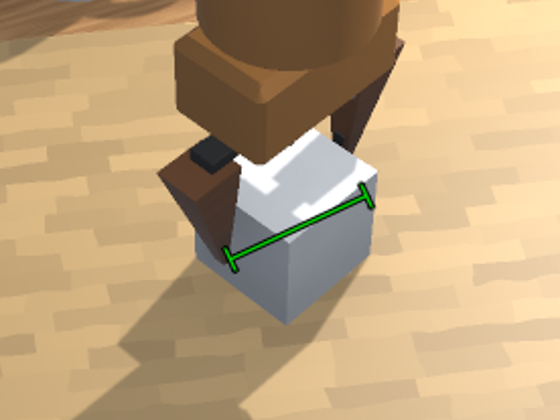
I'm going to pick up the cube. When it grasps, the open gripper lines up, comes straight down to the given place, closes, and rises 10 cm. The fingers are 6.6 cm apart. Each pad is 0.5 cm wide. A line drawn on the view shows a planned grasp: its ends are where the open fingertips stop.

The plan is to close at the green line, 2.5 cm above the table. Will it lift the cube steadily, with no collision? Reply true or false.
true
